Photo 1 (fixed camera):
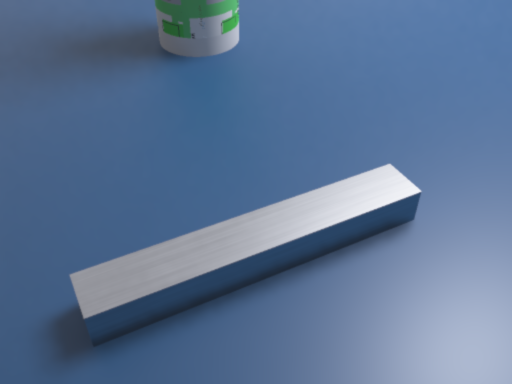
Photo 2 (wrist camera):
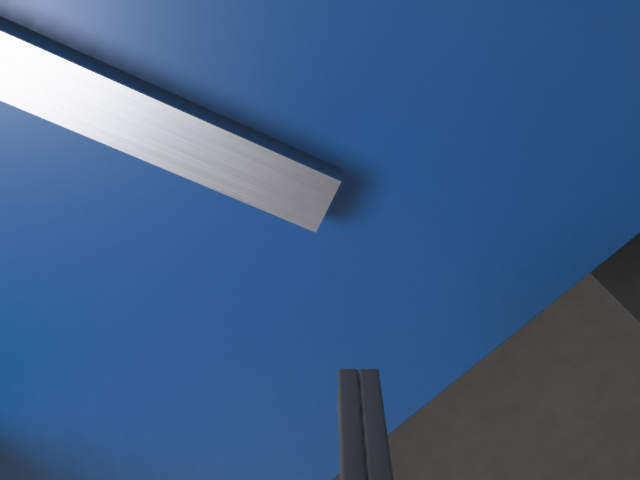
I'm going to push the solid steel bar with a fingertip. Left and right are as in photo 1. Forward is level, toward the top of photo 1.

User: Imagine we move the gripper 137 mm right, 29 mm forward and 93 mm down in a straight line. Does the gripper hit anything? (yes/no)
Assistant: yes
